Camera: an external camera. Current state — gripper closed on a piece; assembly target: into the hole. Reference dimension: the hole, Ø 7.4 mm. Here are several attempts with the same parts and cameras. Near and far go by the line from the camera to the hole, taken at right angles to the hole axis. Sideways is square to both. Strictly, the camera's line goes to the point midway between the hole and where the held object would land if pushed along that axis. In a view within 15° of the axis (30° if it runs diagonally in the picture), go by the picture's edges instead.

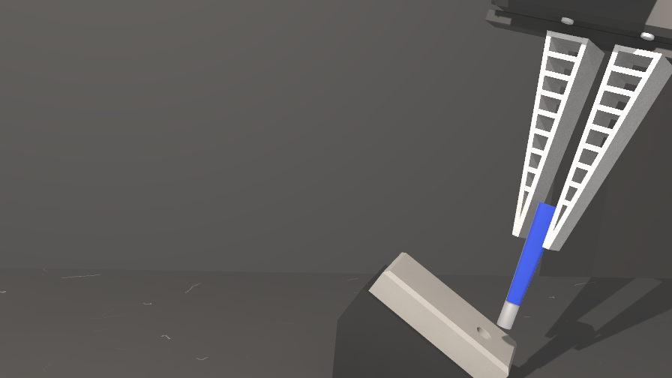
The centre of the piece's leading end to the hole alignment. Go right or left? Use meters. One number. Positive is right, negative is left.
-0.0043
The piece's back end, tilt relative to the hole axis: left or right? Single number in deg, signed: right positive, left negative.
-20
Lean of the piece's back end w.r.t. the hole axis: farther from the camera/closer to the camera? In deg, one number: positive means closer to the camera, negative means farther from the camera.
-9

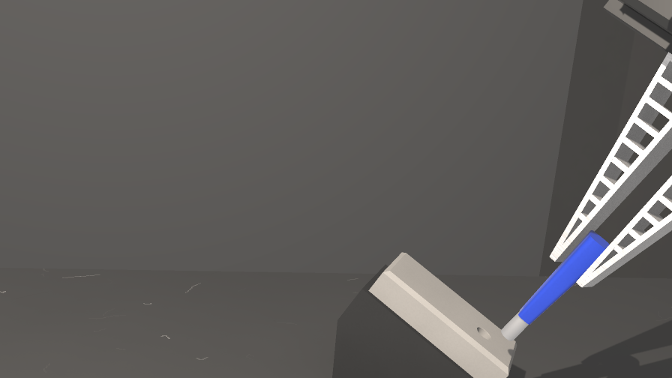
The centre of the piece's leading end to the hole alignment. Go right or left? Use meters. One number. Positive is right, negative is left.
-0.0077
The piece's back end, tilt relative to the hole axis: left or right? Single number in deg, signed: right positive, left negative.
2
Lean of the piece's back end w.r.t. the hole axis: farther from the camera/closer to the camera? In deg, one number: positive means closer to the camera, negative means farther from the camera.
0

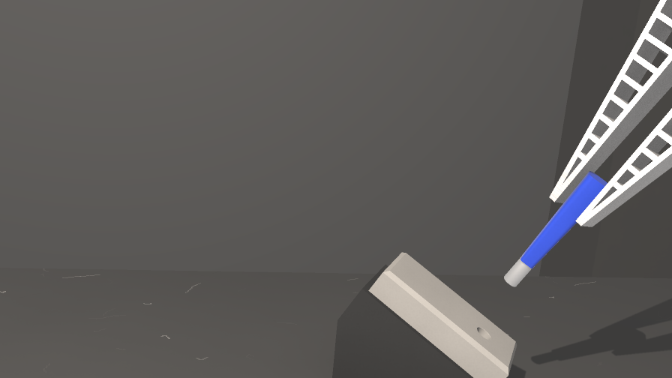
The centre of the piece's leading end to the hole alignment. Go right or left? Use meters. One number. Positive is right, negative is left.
0.0062
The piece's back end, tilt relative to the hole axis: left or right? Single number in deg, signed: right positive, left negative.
0
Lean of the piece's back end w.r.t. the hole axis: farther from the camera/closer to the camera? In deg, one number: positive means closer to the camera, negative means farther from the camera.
0

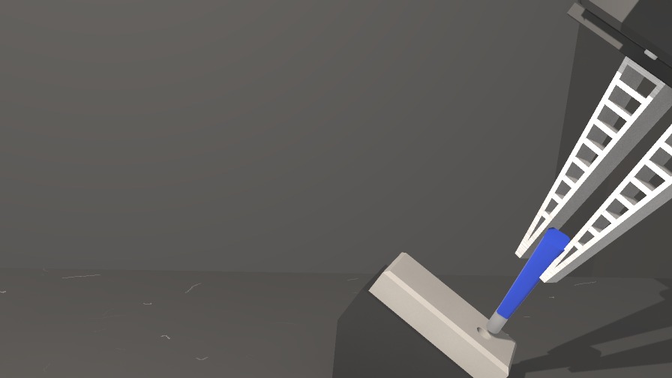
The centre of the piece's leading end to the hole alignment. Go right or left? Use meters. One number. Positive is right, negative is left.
-0.0012
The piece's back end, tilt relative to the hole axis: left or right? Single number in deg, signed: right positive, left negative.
-5
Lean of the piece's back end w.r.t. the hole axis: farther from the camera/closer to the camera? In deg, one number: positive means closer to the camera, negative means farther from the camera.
16

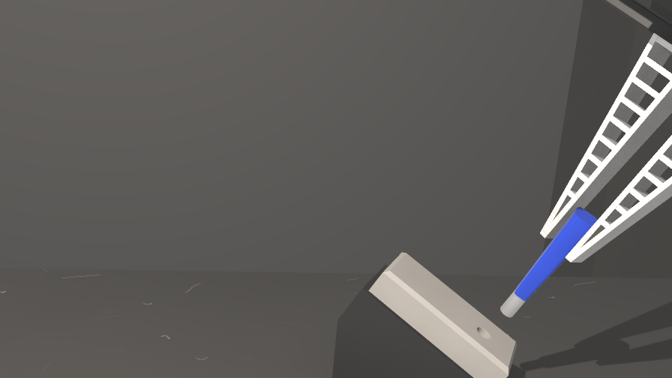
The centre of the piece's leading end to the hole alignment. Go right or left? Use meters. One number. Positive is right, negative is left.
-0.0011
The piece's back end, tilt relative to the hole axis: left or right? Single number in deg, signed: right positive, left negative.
-1
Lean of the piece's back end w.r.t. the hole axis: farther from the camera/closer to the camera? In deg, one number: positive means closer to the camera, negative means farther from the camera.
7

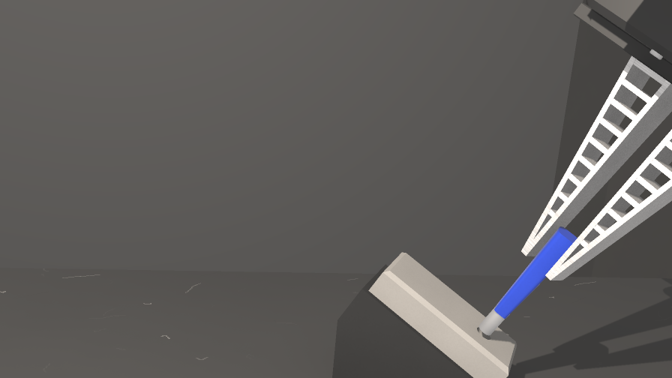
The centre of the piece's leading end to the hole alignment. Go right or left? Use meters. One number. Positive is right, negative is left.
0.0007
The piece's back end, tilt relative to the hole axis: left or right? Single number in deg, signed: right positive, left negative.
0
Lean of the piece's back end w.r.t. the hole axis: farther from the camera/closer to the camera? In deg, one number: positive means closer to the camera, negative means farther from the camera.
0

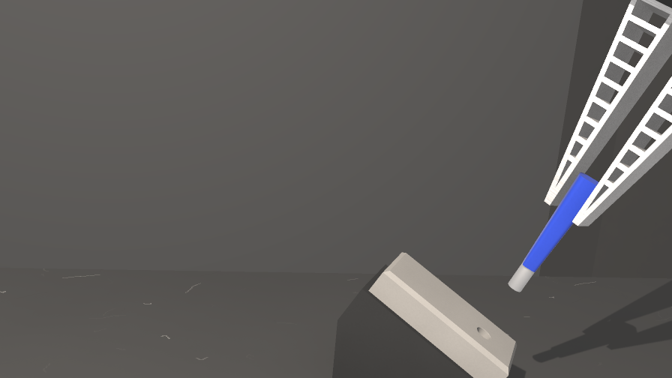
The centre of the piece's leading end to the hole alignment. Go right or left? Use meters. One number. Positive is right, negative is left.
0.0033
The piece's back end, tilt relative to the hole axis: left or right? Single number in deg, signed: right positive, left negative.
-6
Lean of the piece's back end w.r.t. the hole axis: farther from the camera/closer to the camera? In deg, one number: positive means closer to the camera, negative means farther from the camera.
-1

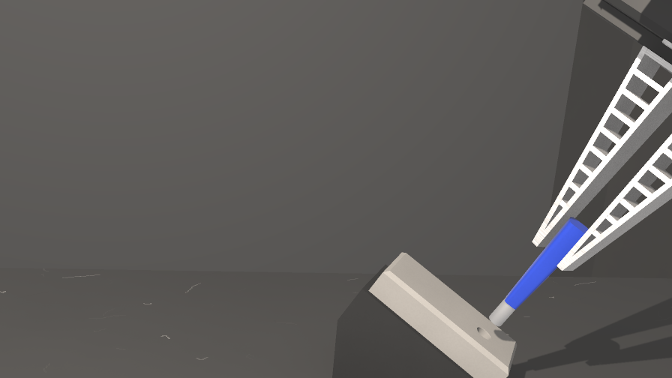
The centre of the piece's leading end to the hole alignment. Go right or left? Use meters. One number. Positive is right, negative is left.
0.0000
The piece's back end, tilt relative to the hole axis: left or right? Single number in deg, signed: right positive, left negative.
0
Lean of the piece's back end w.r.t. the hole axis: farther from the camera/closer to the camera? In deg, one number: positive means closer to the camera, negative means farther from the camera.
0
